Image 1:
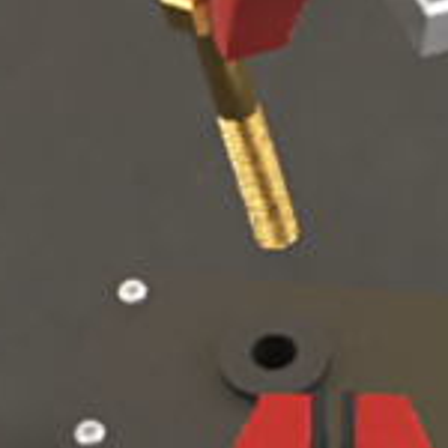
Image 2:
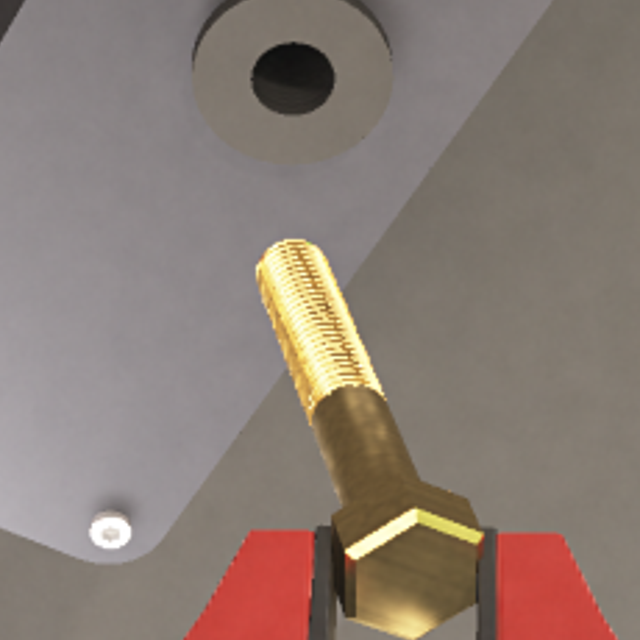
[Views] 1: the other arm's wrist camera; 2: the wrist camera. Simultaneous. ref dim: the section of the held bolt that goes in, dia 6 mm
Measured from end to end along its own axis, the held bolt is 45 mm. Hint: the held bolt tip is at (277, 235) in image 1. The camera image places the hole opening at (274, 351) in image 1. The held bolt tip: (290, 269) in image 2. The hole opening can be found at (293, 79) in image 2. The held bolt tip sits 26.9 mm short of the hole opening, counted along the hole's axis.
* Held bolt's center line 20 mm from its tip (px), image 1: (244, 129)
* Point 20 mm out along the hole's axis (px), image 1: (264, 266)
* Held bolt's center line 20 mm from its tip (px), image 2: (340, 393)
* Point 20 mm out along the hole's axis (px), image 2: (302, 201)
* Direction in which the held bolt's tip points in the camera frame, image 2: [-0.25, -0.52, 0.82]
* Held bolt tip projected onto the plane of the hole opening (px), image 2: (279, 100)
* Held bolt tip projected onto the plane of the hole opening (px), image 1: (290, 353)
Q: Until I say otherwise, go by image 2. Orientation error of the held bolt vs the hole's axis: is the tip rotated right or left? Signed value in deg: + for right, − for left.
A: -9
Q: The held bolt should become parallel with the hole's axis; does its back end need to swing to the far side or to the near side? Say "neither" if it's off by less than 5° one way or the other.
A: Far side
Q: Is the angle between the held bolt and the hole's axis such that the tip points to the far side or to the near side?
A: Far side
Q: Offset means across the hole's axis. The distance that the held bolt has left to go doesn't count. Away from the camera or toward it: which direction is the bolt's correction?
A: Toward the camera.
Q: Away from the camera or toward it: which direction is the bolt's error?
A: Away from the camera.
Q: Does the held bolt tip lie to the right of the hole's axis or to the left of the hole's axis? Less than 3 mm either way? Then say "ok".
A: ok
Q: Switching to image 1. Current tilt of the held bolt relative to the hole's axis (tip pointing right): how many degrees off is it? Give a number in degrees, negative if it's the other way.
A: +9
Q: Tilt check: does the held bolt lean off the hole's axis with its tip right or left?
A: Right
